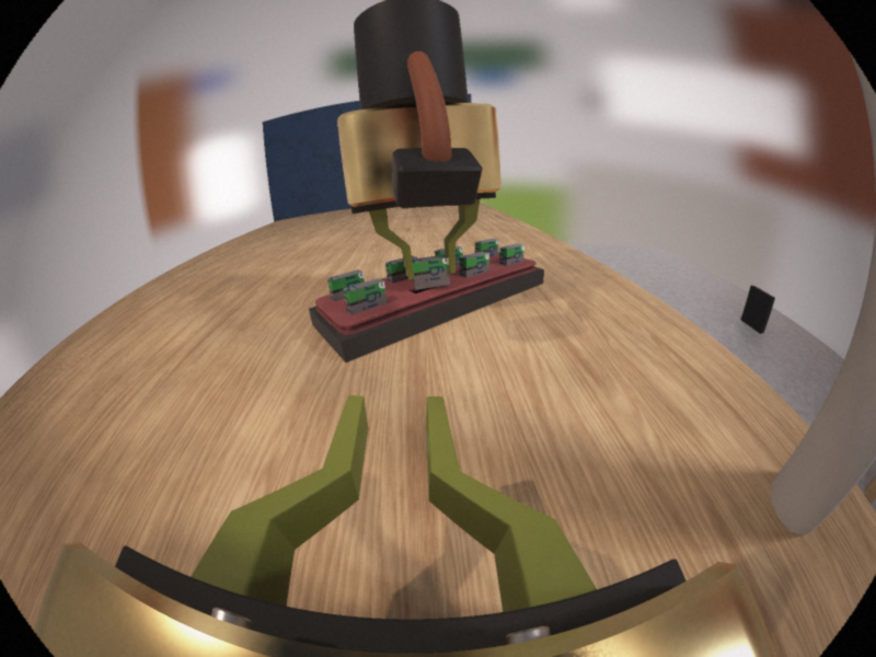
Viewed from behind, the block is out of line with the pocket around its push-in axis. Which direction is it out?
Clockwise
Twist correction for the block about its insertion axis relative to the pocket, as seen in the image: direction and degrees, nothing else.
counterclockwise 26°
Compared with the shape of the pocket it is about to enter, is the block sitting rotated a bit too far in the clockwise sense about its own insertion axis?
Yes
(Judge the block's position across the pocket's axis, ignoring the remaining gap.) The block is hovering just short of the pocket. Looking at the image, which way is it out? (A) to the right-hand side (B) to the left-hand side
A
